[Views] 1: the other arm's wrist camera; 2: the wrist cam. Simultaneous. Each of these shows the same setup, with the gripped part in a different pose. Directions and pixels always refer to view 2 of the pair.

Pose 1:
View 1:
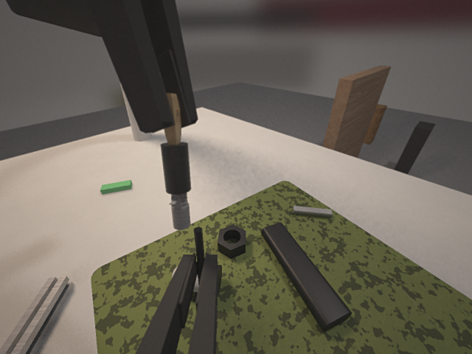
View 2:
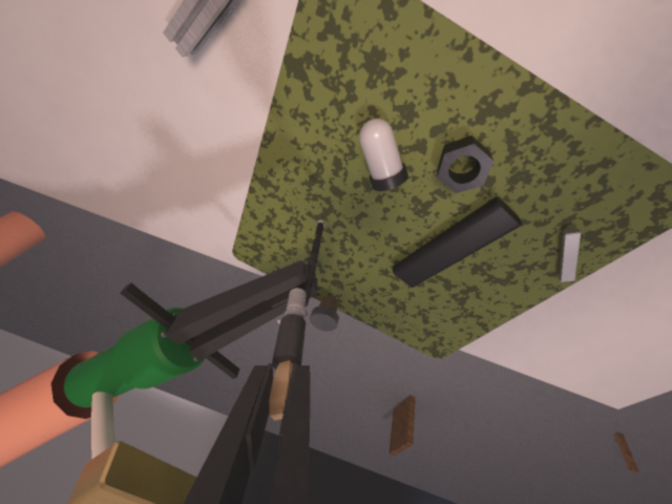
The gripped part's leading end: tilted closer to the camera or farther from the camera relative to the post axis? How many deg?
Farther, 2°
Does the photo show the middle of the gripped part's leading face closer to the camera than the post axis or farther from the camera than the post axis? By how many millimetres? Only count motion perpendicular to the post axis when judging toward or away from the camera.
Closer, 8.7 mm
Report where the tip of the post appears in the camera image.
(304, 304)
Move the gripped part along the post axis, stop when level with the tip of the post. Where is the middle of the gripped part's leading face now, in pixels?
(298, 292)

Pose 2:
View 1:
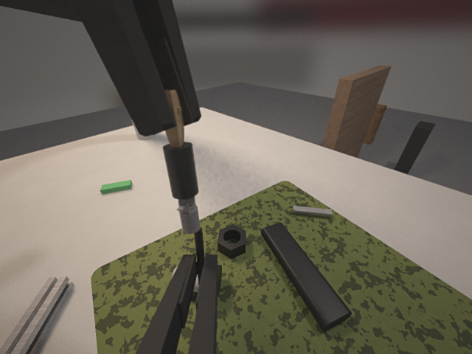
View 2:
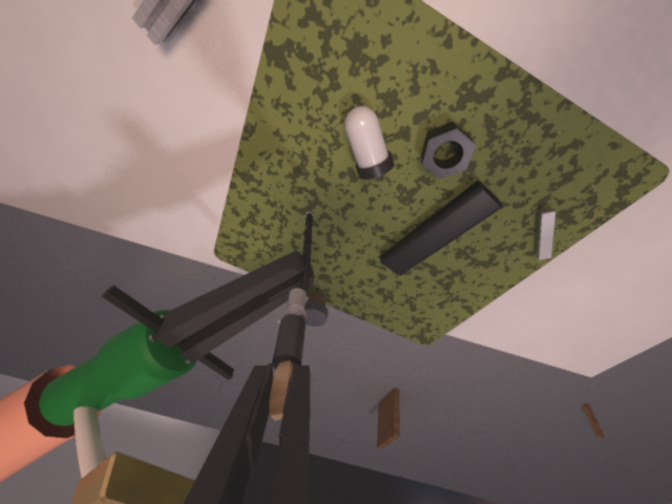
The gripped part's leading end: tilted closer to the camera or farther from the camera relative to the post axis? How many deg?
Farther, 1°
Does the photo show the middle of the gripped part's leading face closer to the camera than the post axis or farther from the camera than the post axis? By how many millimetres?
Closer, 0.9 mm
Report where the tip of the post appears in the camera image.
(304, 292)
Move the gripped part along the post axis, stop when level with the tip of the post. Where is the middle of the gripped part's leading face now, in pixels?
(298, 291)

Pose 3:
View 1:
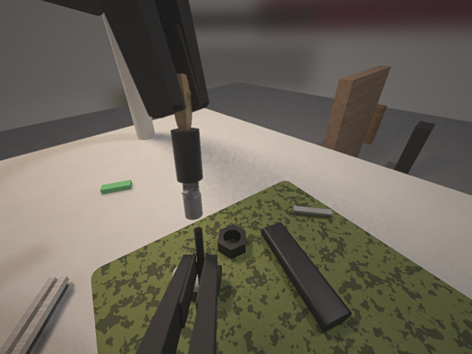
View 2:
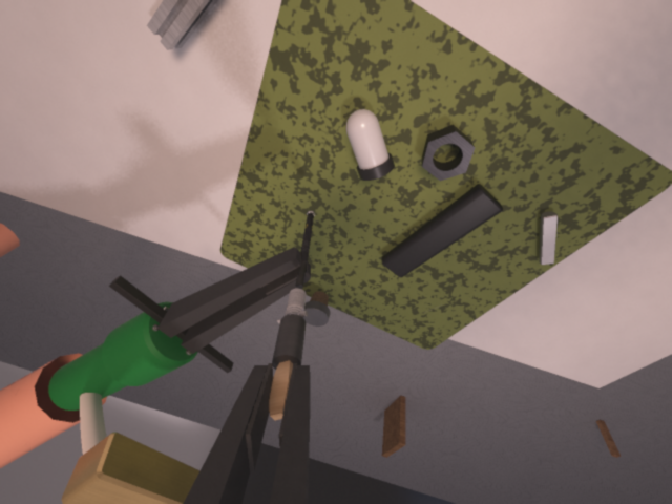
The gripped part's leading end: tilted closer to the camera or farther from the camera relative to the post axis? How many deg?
0°
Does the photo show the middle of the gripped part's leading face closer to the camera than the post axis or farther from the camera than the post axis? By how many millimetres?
Closer, 2.1 mm
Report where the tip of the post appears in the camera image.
(299, 287)
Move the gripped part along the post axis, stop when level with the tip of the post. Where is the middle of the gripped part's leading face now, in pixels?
(299, 284)

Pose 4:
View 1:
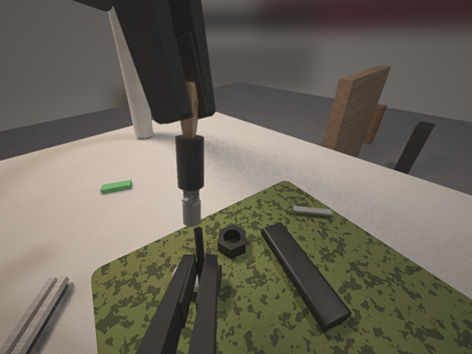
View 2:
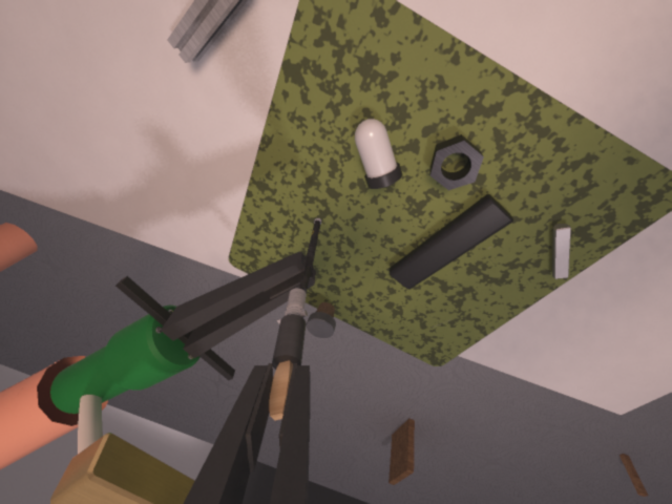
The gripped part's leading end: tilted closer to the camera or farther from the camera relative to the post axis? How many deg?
Closer, 3°
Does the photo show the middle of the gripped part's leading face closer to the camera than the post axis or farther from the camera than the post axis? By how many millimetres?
Closer, 1.3 mm
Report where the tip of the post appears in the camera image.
(302, 290)
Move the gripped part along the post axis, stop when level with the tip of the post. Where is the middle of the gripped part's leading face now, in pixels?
(299, 288)

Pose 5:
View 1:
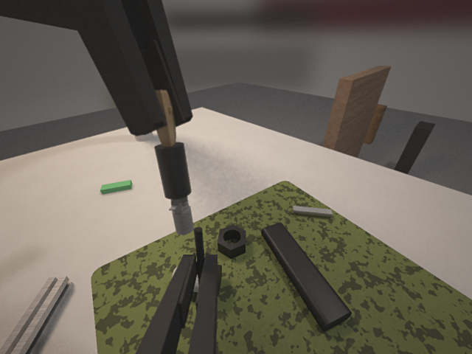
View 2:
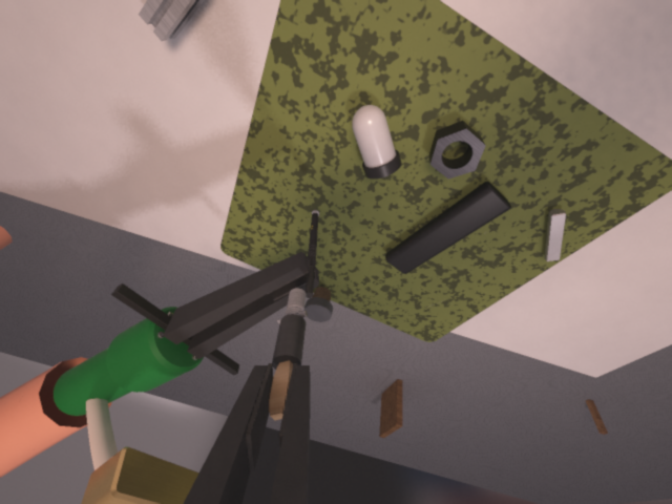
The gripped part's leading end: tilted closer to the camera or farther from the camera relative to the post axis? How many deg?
Farther, 3°
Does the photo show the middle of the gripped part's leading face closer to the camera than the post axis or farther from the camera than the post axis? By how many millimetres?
Closer, 2.9 mm
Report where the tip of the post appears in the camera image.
(308, 295)
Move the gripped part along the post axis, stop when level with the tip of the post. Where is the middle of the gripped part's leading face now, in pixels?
(298, 291)

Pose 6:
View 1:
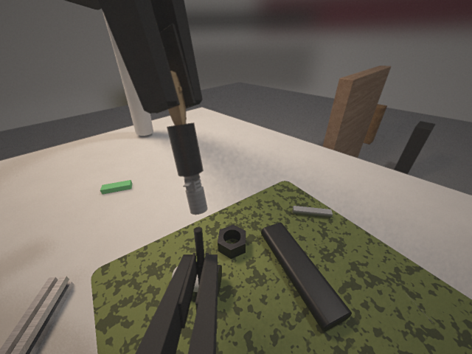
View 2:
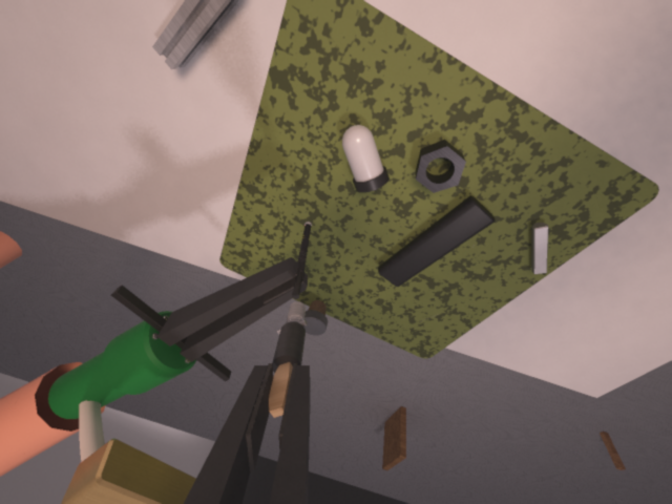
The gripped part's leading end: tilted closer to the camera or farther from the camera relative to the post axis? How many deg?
Farther, 9°
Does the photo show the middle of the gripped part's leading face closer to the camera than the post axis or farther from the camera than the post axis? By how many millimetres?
Closer, 0.6 mm
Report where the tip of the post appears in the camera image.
(295, 296)
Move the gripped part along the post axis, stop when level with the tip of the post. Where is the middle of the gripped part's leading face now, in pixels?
(299, 296)
